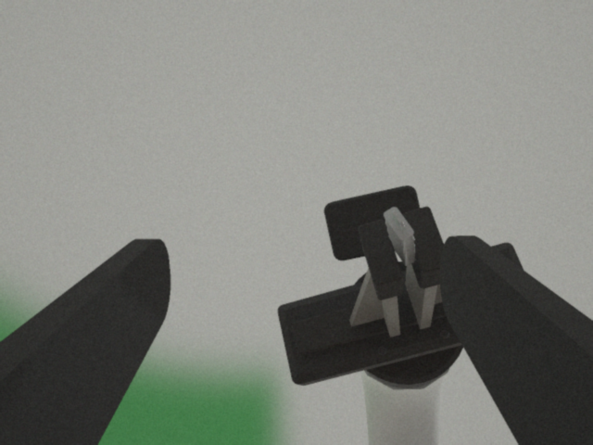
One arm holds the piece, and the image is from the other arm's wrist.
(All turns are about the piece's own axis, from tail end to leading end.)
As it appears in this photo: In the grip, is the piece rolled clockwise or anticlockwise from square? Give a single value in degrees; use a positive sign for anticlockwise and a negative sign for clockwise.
+16
